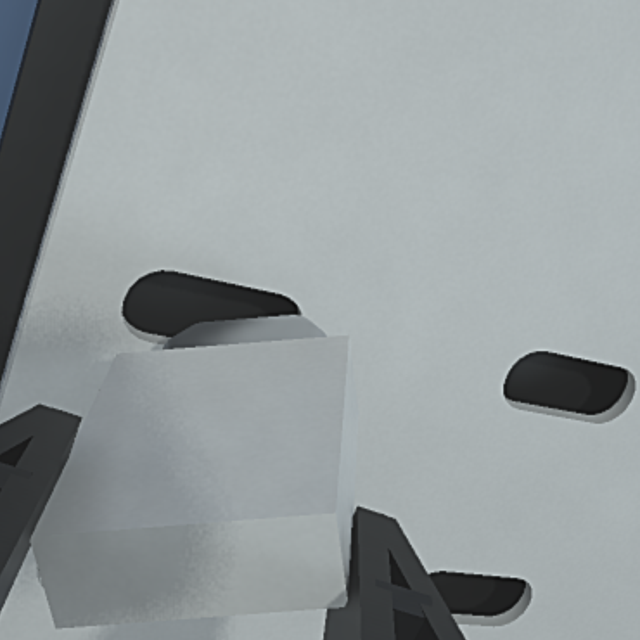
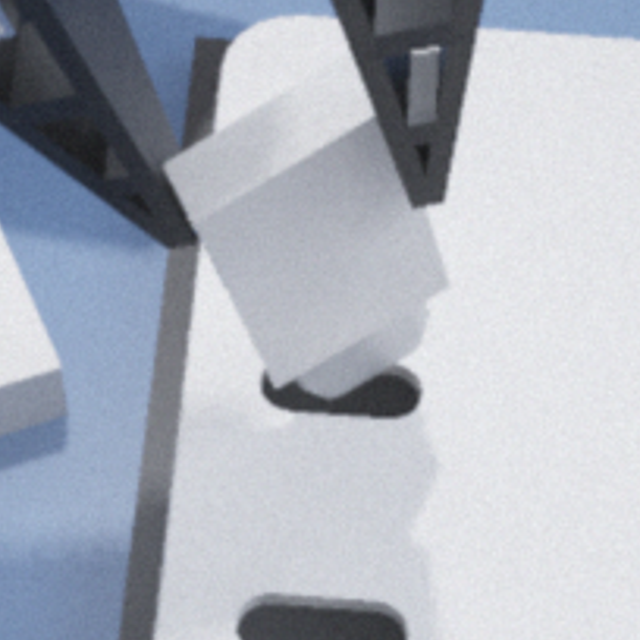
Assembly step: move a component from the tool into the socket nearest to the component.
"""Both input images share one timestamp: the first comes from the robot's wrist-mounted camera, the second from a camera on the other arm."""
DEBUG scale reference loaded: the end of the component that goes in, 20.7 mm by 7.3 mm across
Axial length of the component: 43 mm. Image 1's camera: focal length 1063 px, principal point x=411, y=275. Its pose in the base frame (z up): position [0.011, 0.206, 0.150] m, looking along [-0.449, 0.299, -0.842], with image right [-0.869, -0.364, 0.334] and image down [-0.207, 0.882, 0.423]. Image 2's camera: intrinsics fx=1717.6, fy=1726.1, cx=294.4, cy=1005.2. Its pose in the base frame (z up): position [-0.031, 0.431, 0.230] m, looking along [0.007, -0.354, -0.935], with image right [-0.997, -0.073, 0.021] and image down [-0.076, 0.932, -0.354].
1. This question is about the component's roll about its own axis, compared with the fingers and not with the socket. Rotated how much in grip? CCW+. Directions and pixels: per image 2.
+27°

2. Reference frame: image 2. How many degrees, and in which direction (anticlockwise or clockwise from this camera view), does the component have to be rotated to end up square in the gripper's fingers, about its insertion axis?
27°, clockwise

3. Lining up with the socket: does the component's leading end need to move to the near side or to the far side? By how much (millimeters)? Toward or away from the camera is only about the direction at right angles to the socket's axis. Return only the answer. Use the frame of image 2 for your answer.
0.5 mm to the near side

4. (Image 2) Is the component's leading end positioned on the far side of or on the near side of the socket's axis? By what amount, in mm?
0.5 mm to the far side

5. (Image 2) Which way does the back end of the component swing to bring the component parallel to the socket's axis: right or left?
Right

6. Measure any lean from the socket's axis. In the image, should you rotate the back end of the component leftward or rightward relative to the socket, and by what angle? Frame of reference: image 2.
Rightward, 18°

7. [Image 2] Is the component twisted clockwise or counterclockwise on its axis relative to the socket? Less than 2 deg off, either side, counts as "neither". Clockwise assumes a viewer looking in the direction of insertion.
Counterclockwise

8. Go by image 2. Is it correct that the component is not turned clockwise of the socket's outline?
Yes

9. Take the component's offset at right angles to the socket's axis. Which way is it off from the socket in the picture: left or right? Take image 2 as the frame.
Right

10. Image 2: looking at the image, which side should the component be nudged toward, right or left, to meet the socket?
left

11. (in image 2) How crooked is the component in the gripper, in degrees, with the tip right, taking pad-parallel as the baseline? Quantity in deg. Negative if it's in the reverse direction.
0

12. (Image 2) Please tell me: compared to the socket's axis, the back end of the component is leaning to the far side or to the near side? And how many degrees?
6 deg to the near side

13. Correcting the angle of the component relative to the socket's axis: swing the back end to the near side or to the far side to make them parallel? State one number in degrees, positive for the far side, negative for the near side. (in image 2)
6

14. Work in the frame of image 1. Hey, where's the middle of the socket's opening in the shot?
x=215, y=317

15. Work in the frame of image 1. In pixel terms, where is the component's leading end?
x=250, y=339

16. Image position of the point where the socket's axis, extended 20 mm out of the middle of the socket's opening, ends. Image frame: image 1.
x=247, y=399

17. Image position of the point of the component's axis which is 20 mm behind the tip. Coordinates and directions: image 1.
x=228, y=428

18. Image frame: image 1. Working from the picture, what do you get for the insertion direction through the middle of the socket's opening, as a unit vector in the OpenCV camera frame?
[-0.33, -0.42, 0.84]

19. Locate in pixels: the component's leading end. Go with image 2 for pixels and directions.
x=367, y=359

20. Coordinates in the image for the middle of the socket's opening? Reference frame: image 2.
x=341, y=387

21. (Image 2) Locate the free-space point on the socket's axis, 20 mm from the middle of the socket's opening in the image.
x=348, y=283

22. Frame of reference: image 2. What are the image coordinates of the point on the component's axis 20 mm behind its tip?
x=328, y=265

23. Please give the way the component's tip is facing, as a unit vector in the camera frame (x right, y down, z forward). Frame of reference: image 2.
[0.29, 0.27, 0.92]

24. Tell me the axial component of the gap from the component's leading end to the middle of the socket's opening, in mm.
5.4

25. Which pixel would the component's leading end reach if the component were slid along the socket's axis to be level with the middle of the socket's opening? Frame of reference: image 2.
x=365, y=386

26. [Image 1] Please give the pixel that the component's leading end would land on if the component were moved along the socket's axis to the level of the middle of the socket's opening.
x=242, y=319

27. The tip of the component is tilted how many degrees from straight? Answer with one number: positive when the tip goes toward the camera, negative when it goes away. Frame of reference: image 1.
-7°

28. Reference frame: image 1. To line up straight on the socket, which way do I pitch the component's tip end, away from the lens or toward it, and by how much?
Toward the lens, 7°
